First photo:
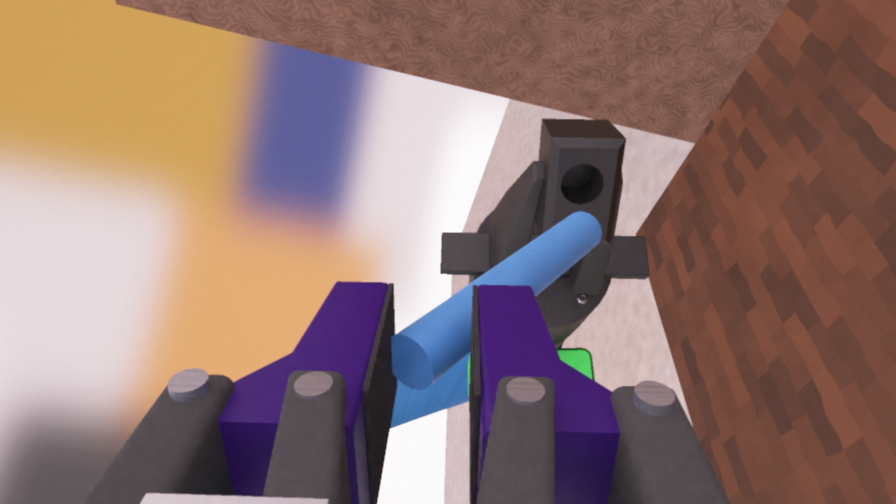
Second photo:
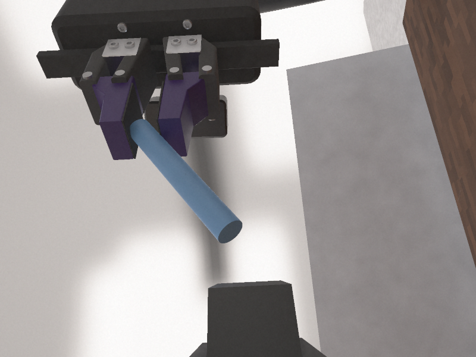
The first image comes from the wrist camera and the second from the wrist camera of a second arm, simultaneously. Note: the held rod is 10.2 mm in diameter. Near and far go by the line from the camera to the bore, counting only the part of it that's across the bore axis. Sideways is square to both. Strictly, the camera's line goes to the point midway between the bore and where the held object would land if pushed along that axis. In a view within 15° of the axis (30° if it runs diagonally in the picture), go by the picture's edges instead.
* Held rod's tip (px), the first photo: (582, 230)
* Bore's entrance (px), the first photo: (582, 184)
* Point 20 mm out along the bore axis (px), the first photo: (595, 209)
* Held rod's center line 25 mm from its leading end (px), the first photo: (536, 265)
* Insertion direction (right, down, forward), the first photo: [0.03, -0.44, 0.90]
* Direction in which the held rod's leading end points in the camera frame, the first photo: [0.58, -0.34, 0.74]
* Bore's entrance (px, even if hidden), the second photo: (247, 310)
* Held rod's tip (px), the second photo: (230, 232)
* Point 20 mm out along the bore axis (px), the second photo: (243, 252)
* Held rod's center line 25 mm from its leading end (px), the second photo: (192, 188)
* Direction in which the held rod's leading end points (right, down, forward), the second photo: [0.59, 0.57, -0.57]
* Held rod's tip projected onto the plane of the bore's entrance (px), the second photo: (232, 306)
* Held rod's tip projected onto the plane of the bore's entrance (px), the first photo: (566, 195)

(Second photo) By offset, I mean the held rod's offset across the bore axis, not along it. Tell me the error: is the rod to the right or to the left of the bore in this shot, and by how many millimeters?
To the left, 4 millimeters

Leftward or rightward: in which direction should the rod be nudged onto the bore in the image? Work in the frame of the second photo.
Rightward

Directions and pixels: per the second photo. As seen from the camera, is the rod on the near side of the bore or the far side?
near

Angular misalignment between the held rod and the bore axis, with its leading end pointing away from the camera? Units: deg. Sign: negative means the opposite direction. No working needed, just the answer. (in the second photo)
-1

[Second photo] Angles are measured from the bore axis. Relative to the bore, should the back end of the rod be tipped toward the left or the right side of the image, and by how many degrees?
Toward the right side, 34 degrees

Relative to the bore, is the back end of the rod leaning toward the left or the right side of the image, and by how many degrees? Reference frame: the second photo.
Toward the left side, 34 degrees

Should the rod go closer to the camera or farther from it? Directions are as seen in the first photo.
Closer

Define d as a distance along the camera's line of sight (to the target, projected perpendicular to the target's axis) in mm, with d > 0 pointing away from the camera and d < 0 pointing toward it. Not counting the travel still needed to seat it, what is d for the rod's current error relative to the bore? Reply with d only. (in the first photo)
1

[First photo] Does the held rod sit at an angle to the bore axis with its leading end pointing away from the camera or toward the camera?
Away
